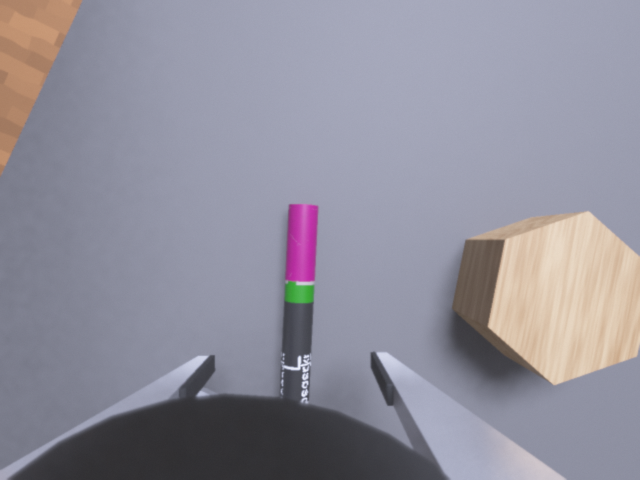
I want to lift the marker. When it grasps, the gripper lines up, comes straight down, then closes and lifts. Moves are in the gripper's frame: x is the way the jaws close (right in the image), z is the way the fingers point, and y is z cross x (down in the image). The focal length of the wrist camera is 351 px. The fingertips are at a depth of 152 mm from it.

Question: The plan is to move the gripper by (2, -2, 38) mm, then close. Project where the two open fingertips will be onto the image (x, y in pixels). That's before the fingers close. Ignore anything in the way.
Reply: (239, 334) and (363, 332)

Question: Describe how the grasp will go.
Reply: It's held firmly, and lifts cleanly.

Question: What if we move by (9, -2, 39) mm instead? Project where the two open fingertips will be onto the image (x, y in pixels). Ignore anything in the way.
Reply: (252, 333) and (375, 331)

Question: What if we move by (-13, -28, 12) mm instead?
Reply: (193, 293) and (336, 290)

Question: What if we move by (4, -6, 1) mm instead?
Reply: (224, 347) and (378, 344)

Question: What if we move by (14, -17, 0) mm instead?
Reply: (247, 323) and (401, 320)

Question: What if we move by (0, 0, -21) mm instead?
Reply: (199, 382) and (379, 378)

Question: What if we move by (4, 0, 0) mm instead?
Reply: (225, 362) and (380, 359)
